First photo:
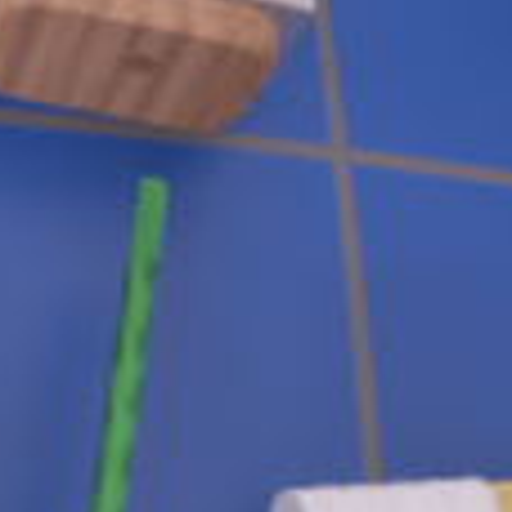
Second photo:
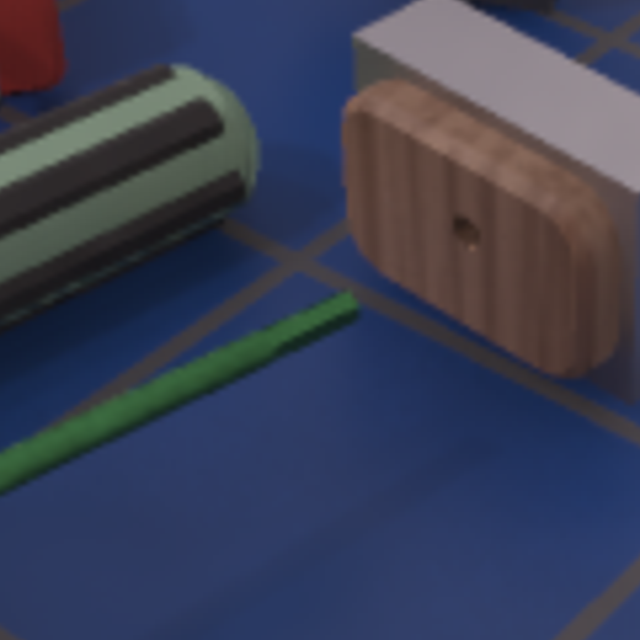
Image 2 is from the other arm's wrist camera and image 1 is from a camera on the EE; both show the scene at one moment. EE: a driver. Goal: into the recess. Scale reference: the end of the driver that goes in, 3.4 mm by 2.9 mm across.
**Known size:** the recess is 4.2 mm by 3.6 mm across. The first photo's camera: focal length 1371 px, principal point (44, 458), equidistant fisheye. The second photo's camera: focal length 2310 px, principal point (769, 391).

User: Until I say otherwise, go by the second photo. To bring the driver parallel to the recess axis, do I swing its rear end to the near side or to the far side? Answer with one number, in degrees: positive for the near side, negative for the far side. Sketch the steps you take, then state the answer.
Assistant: Tip at (351, 305)
30 mm back along its center line: (74, 438)
If it were straight, that would be at (94, 463)
The difference has a component of 3.8 px to the far side
At about 4.74 px/mm, that's 3.8 / 4.74 = 0.8 mm
Its rear end leans asin(0.8 / 30) = 2° that way, so its tip points to the near side
So: 2

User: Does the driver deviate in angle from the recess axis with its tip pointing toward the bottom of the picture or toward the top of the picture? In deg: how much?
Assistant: 5 deg down

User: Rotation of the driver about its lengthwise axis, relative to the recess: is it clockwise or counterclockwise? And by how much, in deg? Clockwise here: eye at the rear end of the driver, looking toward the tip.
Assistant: Can't tell exactly from this view: probably between 16 deg clockwise and 26 deg counterclockwise. I'd look again from closer, or from another side.

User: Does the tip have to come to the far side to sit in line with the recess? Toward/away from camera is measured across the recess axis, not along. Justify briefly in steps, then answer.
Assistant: The second photo: tip at (351, 305), recess at (467, 233)
The first photo: tip at (152, 184), recess at (139, 65)
Let g be the gap along the axis, d the offset away from the second photo's camera, and s the offset downward in the second photo
s ≈ 0.1 mm
In the second photo it looks 12.8 mm out along the axis: 0.83 g + 0.56 d = 12.8
In the first photo it looks 2.2 mm across the axis (right is positive): -0.84 d + 0.54 s = 2.2
Solving: g = 17.1 mm, d = -2.6 mm
So: Yes
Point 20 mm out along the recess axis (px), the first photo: (131, 210)
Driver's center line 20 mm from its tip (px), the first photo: (131, 340)
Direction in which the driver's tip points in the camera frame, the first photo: [0.15, -0.92, 0.36]
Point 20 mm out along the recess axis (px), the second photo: (317, 325)
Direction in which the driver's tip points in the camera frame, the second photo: [0.69, -0.41, 0.60]
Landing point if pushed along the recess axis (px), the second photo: (480, 226)
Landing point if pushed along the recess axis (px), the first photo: (158, 60)

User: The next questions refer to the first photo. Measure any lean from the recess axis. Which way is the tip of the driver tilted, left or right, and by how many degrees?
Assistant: Right, 4 degrees

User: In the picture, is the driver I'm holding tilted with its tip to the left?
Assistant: No
